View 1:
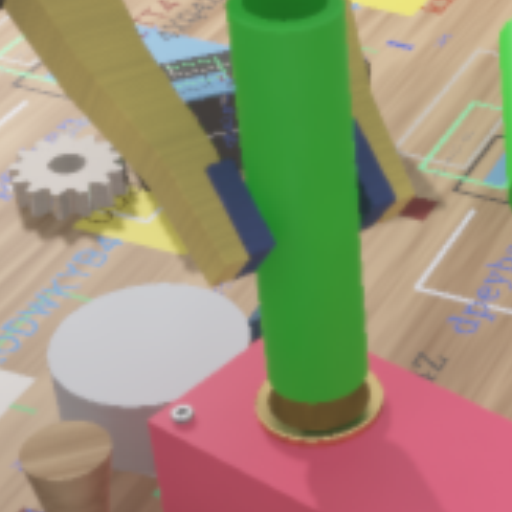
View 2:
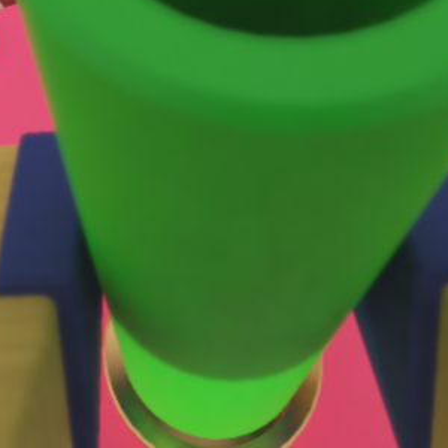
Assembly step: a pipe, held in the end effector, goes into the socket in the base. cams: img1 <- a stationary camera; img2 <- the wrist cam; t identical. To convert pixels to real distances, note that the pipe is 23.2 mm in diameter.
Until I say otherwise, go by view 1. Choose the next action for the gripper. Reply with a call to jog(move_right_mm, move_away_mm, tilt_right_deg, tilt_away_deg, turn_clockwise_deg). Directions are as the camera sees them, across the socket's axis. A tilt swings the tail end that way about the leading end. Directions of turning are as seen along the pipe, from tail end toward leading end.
jog(-0.2, -0.1, 0, 0, 0)
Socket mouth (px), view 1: (319, 396)
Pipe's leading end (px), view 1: (318, 369)
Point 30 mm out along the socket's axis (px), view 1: (310, 299)
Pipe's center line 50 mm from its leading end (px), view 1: (302, 198)
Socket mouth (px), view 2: (211, 351)
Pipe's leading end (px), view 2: (211, 339)
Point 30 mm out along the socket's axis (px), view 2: (219, 301)
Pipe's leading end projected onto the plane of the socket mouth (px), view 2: (209, 351)
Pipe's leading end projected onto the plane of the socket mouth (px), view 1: (320, 396)
